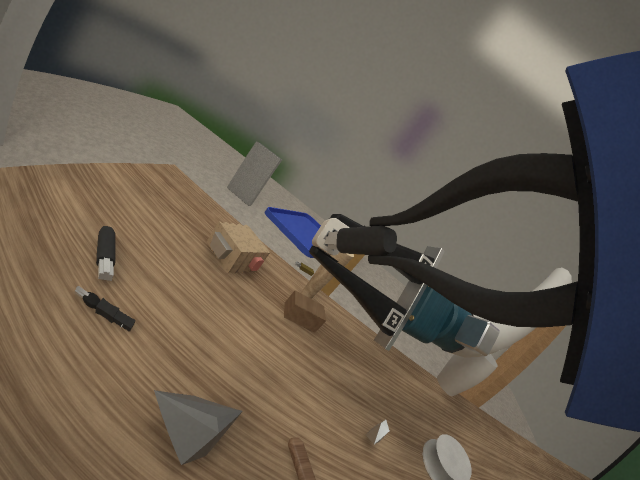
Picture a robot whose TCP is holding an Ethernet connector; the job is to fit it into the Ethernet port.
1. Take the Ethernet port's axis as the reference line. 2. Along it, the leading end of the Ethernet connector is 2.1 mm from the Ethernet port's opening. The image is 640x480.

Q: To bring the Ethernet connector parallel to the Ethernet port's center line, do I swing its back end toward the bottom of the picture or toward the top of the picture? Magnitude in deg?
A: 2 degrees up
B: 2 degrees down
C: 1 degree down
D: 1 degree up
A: A
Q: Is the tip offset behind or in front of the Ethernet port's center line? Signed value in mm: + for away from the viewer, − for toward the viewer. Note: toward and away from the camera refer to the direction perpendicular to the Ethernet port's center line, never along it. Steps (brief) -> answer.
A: Tip at (331, 240), Ethernet port at (333, 239)
Gap along the axis ≈ 2.1 mm
Pushed straight in, it lands at (331, 240)
Its miss has a component of 2.6 px toward the viewer
Scale that way ≈ 1.39 px/mm
Offset = 2.6 / 1.39 = 1.9 mm
So: -1.9
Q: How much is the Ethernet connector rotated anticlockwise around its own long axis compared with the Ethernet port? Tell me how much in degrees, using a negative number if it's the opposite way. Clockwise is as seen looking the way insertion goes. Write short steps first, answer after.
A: Across its tip, its midline runs from (331, 249) to (332, 232)
Matched to the Ethernet port, that would run from (327, 248) to (335, 233)
So it's rolled about 30° anticlockwise
So: 30
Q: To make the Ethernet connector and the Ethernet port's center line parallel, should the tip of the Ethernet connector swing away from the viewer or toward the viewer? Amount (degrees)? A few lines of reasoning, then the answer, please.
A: If it were straight, the Ethernet connector would be seen about 15° from end-on
It's seen about 33° from end-on
Its back end leans 33 - 15 = 18° away from the viewer, so its tip points toward the viewer
So: 18 degrees away
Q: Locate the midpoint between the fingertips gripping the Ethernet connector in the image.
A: (371, 240)
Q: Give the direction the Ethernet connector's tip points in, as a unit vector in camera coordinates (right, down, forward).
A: [-0.51, 0.00, 0.86]
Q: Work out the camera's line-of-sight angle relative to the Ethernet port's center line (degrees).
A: 16
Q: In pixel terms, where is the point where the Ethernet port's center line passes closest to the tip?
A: (334, 239)
